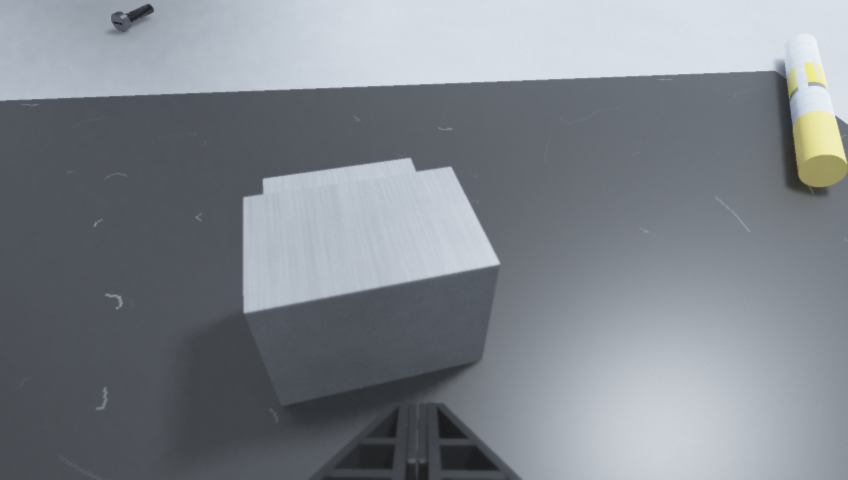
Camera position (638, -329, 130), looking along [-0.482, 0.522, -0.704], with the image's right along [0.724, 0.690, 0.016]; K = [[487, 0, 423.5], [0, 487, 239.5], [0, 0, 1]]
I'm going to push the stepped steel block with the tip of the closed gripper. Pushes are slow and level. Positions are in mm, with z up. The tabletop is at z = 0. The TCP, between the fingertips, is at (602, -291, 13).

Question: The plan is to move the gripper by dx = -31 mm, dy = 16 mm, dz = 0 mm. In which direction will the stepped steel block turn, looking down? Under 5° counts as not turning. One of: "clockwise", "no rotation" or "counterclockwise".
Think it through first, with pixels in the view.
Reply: The push goes from (417, 430) to (378, 317).
In the view, it goes mostly up.
The center of mass is at (363, 263). Projected to the push's height, it's at (364, 273).
The push's line passes through the center of mass.
Pushing up, through the center of mass, slides it with almost no turn.
Answer: no rotation
